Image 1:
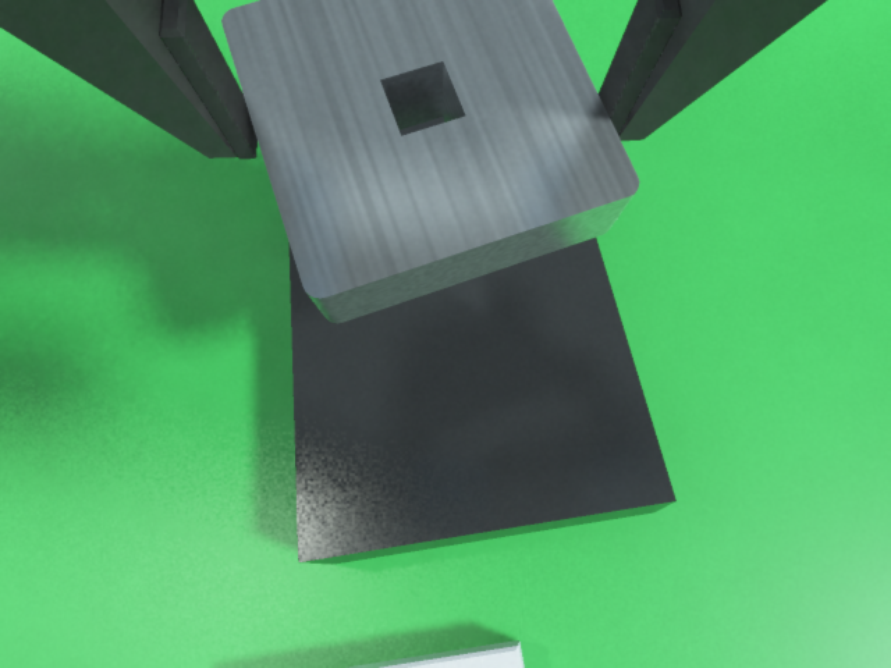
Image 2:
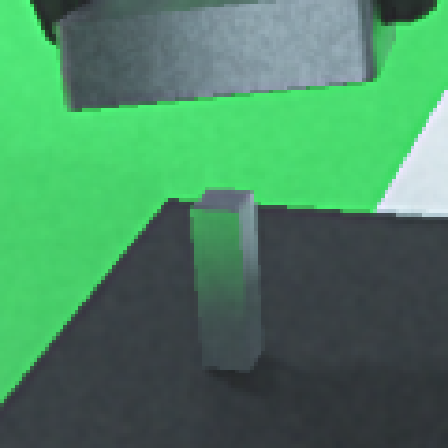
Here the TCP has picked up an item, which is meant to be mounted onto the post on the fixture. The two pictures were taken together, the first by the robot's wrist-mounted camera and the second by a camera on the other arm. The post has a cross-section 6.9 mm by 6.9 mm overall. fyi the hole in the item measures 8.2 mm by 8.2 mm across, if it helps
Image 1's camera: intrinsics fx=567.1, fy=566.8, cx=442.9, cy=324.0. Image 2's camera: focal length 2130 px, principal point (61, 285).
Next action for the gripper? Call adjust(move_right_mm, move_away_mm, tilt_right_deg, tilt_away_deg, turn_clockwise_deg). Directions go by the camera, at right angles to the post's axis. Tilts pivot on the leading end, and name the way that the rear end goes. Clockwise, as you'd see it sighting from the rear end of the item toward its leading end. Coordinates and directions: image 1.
adjust(1.8, 5.3, -6, 11, 11)
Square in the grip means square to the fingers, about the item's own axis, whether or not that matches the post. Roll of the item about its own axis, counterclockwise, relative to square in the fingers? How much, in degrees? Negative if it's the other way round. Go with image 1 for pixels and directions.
+17
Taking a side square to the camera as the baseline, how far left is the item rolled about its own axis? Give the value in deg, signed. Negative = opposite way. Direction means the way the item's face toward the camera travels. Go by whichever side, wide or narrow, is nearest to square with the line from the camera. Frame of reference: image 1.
-17
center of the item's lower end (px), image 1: (425, 149)
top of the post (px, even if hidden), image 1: (445, 187)
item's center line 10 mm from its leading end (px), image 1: (422, 104)
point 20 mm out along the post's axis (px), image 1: (426, 97)
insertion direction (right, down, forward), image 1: [0.14, 0.40, 0.90]
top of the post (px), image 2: (222, 197)
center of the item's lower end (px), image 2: (238, 73)
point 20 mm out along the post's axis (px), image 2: (213, 59)
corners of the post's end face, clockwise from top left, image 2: (208, 187), (250, 190), (236, 208), (194, 205)
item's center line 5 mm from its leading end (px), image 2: (234, 37)
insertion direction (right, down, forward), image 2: [0.09, 0.90, 0.43]
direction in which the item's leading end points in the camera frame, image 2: [0.13, 0.97, 0.22]
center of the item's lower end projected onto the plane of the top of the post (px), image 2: (244, 182)
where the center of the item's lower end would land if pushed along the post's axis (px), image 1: (441, 215)
